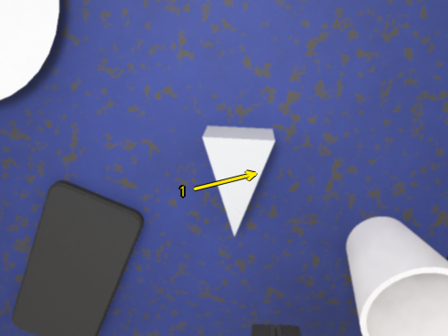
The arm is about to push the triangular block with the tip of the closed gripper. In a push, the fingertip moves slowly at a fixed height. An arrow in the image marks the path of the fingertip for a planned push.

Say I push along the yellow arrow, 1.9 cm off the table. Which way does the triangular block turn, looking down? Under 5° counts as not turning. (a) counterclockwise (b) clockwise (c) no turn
a
